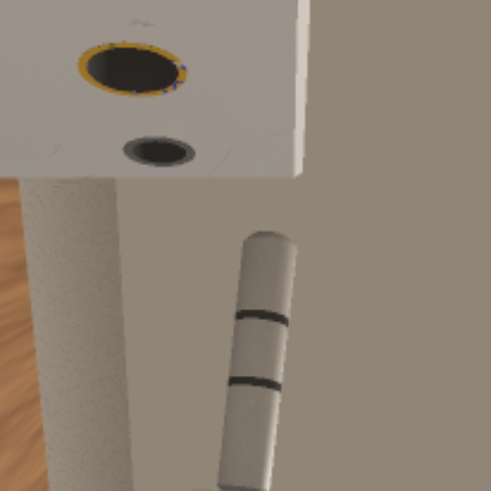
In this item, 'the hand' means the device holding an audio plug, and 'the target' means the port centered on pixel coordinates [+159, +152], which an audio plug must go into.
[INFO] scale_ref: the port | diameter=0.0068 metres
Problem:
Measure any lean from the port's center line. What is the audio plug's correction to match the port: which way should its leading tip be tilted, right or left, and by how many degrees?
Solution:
Left, 6 degrees
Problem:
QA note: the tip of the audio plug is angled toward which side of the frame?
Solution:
Right
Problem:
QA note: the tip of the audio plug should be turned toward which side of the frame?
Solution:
Left
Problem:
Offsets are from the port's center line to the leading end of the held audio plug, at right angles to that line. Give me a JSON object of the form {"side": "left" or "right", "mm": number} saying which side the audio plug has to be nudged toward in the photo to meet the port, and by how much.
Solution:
{"side": "left", "mm": 14}
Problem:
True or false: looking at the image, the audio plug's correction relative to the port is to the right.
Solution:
False
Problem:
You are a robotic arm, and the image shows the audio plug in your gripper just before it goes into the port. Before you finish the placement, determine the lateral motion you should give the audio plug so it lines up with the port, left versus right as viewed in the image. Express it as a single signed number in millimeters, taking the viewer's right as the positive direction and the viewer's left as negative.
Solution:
-14 mm
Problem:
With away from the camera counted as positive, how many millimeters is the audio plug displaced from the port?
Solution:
-11 mm
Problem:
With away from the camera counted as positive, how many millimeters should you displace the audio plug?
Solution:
11 mm
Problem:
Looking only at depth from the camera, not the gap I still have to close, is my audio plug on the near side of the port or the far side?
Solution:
It's on the near side.
